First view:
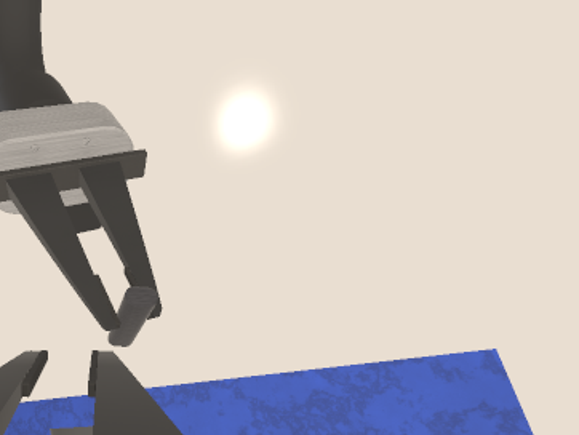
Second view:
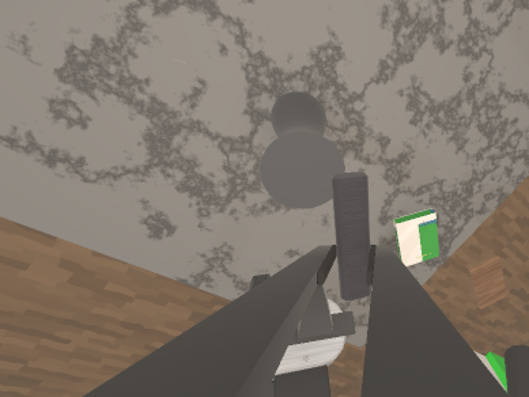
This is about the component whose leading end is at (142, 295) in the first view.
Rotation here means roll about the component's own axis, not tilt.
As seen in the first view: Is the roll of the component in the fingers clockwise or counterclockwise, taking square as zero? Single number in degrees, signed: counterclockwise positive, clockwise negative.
-19.2
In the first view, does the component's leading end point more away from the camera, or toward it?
toward
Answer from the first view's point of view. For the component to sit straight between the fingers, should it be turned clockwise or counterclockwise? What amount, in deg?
19.2° counterclockwise
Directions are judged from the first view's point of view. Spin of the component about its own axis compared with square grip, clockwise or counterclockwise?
clockwise
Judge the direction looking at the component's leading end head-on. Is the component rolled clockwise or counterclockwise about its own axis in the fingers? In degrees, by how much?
19.2° clockwise
